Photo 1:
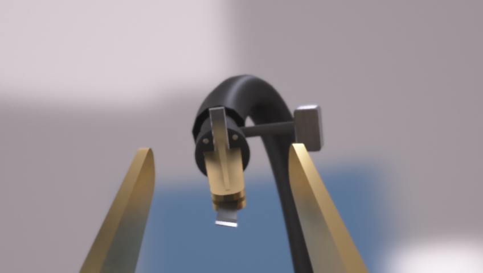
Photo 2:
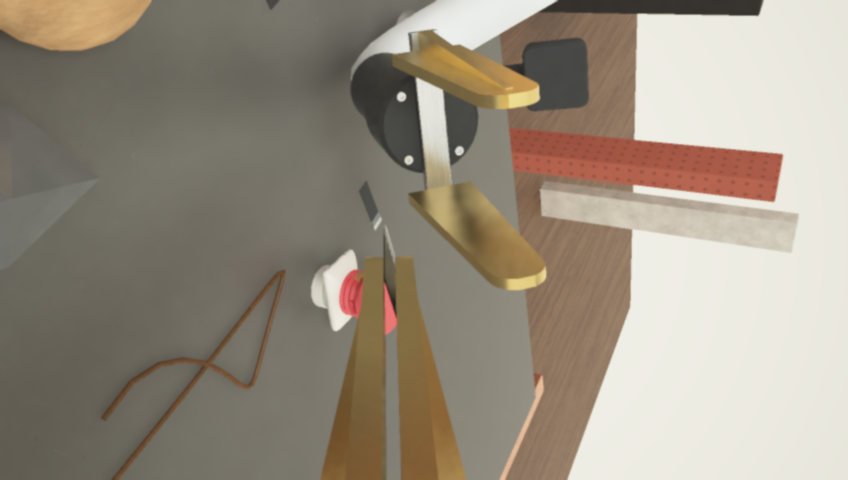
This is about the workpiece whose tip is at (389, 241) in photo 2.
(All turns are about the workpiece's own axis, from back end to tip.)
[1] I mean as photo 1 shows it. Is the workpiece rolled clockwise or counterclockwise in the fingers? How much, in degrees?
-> clockwise, 14°

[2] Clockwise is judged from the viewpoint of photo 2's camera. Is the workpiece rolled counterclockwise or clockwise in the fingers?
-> counterclockwise

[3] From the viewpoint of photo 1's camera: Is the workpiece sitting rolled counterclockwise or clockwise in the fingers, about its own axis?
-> clockwise

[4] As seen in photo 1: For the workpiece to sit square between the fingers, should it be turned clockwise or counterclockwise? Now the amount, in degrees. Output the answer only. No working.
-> counterclockwise, 14°
